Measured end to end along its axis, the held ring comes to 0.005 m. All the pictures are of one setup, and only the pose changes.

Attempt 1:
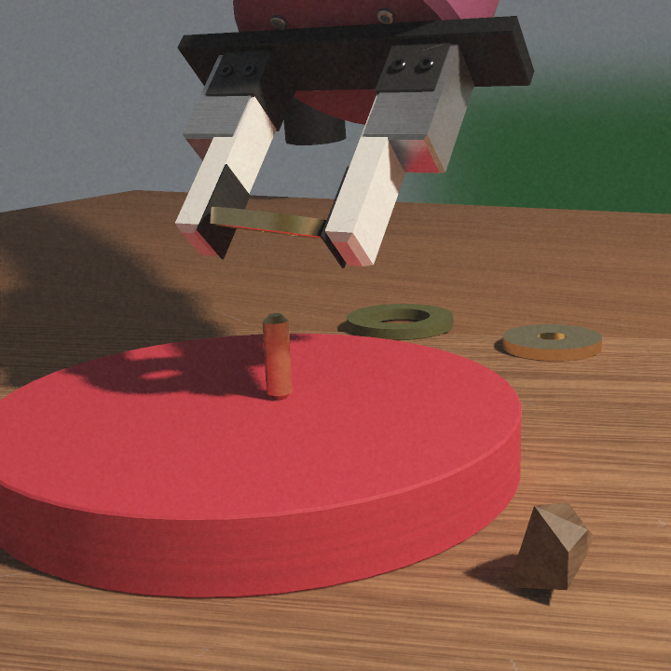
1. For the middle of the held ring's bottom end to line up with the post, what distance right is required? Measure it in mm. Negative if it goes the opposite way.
-2
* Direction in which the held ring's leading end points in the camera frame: [-0.12, 0.99, 0.08]
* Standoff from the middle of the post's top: 22 mm

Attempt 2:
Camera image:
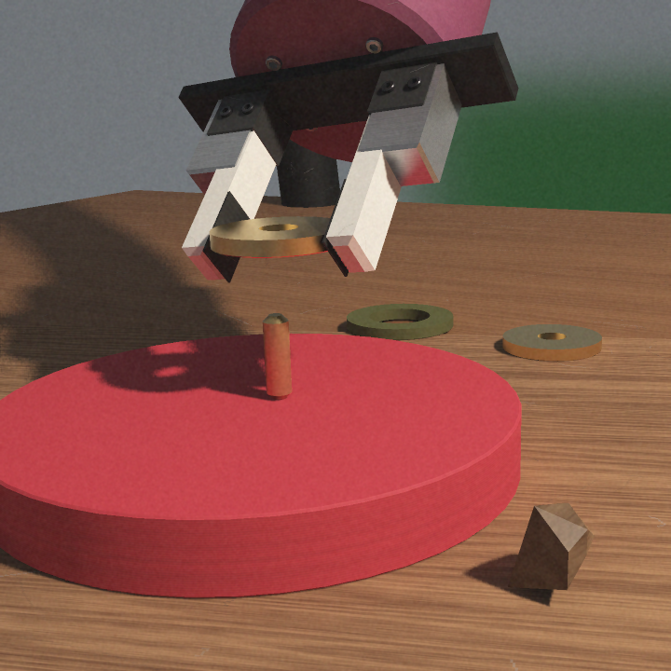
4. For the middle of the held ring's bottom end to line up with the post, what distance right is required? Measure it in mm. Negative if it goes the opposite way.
-2
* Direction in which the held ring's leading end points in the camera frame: [0.04, 0.96, 0.27]
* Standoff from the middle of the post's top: 19 mm

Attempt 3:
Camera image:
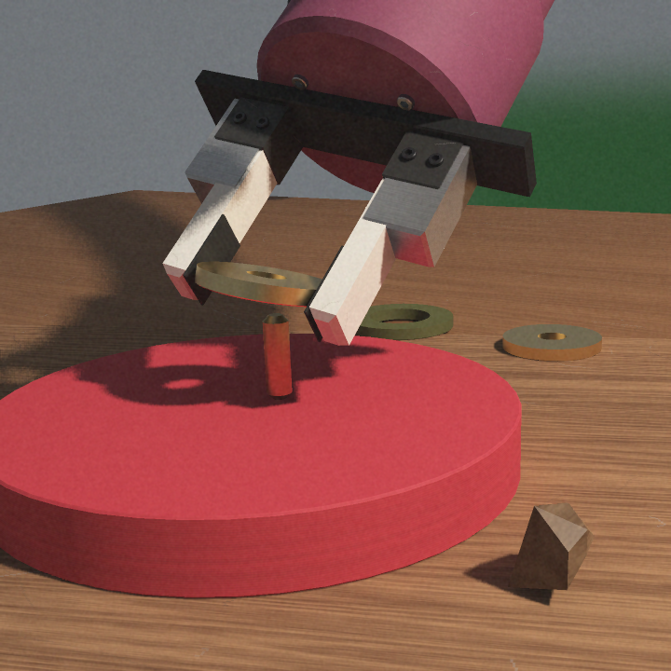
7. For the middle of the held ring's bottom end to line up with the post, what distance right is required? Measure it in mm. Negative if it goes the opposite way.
+3
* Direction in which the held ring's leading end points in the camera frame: [-0.17, 0.97, 0.18]
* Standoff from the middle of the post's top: 7 mm

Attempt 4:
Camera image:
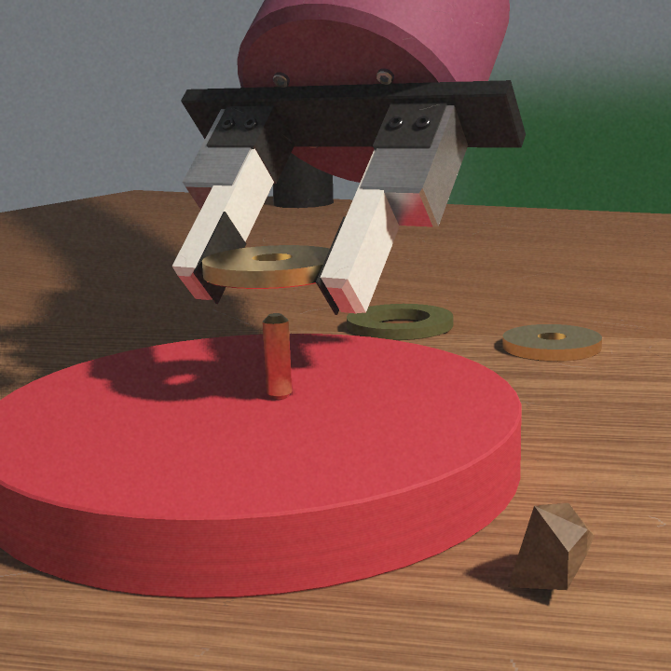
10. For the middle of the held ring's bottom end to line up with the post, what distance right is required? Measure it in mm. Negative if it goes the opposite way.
0
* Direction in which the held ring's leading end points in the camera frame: [0.03, 0.96, 0.26]
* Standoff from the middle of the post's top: 11 mm
